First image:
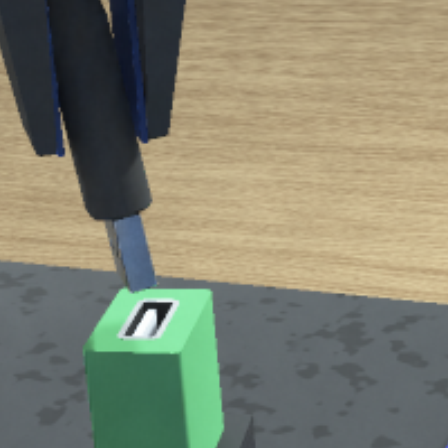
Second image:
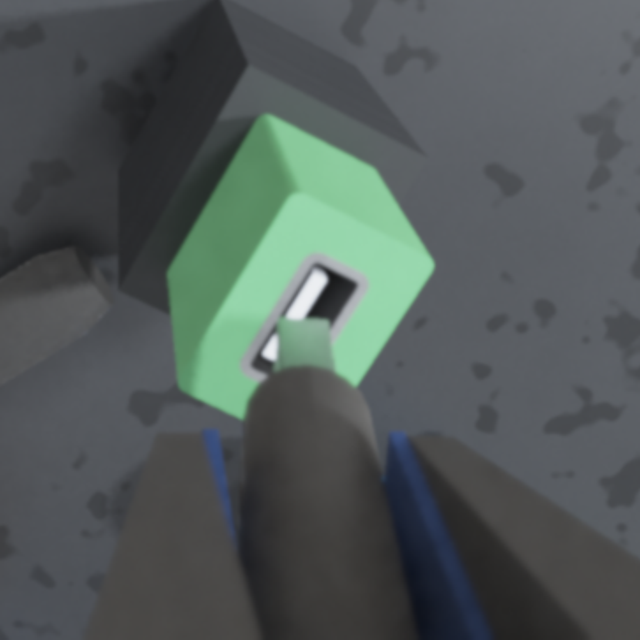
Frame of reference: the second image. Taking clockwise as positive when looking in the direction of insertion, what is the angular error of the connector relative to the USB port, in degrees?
-27°
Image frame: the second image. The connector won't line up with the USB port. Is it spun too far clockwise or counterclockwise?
It's spun 27° too far counterclockwise.
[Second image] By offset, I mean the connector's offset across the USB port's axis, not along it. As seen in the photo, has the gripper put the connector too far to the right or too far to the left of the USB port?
It has put it too far to the left.
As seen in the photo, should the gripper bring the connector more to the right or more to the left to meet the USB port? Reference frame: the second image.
It should bring it more to the right.
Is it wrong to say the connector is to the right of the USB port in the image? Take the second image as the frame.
Yes
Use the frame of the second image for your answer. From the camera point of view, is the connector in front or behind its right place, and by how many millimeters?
Behind, 1.0 mm
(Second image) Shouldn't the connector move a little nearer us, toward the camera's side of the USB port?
Yes
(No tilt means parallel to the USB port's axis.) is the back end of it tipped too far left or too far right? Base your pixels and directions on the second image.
left
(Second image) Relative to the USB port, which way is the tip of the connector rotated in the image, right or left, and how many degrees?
Right, 5 degrees
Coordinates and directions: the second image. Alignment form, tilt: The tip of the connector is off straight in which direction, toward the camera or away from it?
The tip is off straight by 7° away from the camera.
